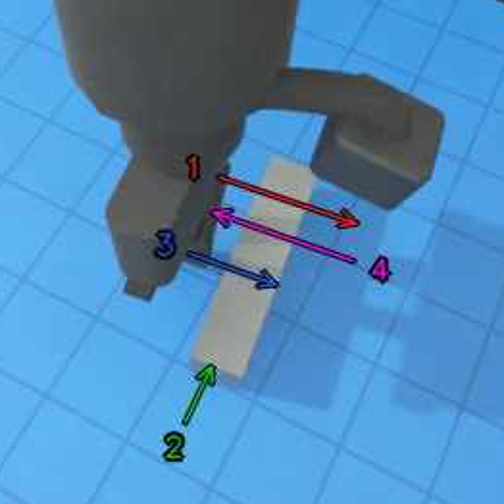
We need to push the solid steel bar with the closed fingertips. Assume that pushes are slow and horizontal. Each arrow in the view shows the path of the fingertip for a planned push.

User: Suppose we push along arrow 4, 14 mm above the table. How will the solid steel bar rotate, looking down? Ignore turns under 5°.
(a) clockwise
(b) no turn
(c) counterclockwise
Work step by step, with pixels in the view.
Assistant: The push goes from (353, 261) to (214, 212).
In the view, it goes mostly left.
The center of mass is at (256, 268).
The push's line passes above the center of mass.
Pushing left, above the center of mass, turns it counterclockwise.
Answer: c
